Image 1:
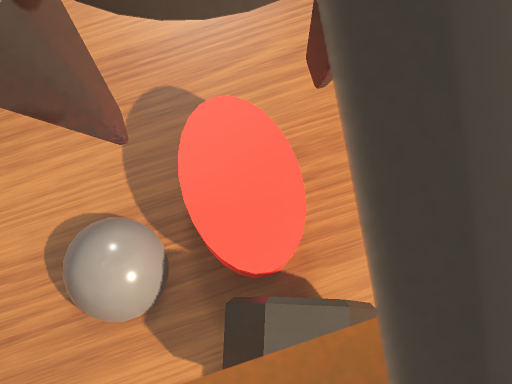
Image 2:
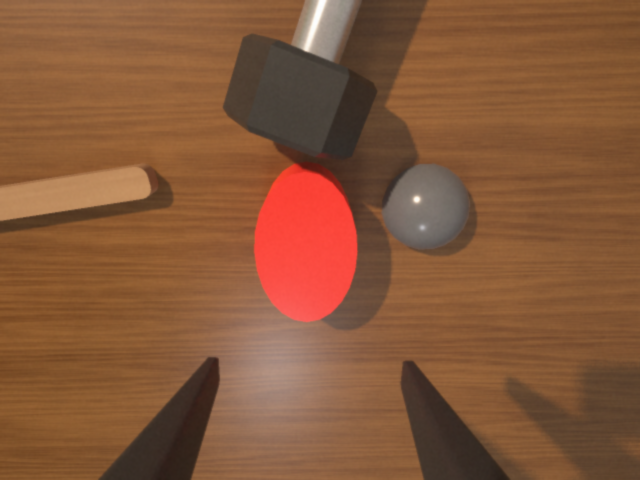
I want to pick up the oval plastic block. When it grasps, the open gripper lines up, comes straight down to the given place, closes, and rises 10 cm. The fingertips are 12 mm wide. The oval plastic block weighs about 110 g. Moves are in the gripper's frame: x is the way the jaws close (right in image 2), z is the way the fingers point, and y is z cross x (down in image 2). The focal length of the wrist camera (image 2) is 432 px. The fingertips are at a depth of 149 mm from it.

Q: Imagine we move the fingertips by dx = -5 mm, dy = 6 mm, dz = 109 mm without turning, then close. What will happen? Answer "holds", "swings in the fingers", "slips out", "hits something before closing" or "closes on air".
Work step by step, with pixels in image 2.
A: Open fingertips: (250, 265) and (357, 267)
Their height above the table: 14 mm
Way in: clear.
The fingers overlap it by 19 mm from their tips.
Width at the pads: 52 mm
Once gripped, the pads press on it about 5° from head-on.
Weight: about 110 g
Center of mass: (306, 241), 17 mm horizontally from the middle of where it's gripped
The pads can hold that.
Answer: holds
